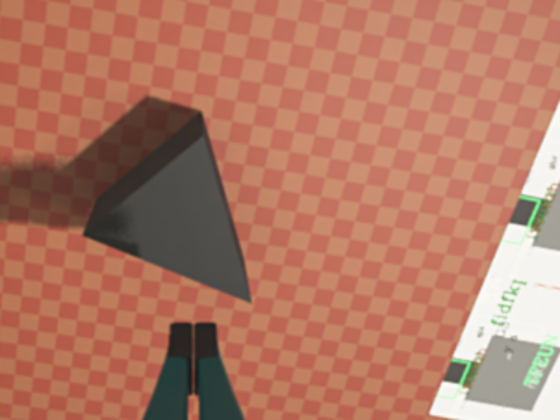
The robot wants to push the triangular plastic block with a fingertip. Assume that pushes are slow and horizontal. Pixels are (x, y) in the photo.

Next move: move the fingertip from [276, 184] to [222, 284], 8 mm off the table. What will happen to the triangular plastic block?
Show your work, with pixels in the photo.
In the photo, it goes mostly down.
The center of mass is at [180, 208]. Projected to the push's height, it's at [181, 199].
The push's line passes right of the center of mass.
Pushing down, right of the center of mass, turns it clockwise.
Answer: It slides, and turns clockwise by about 25° (seen from above).
